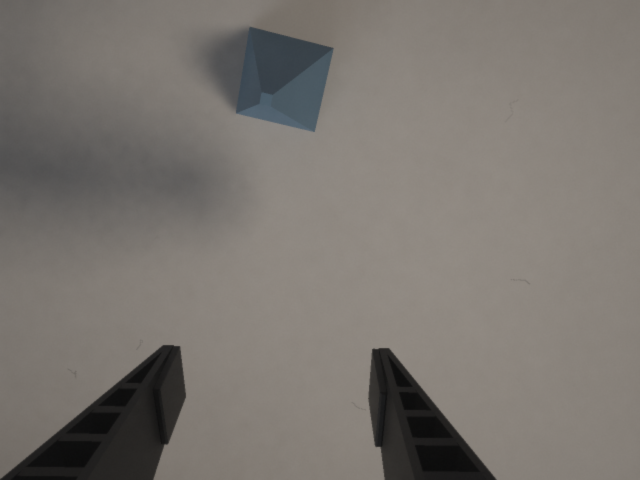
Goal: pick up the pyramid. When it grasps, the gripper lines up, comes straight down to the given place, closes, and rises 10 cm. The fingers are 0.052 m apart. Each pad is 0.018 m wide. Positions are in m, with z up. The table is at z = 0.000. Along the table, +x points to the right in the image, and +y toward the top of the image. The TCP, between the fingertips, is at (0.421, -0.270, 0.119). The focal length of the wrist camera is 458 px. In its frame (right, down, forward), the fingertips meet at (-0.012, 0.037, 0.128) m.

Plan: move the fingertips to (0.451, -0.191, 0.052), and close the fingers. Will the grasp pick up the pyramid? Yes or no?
No

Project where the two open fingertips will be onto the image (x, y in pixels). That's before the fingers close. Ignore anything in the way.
(298, 60) and (448, 63)
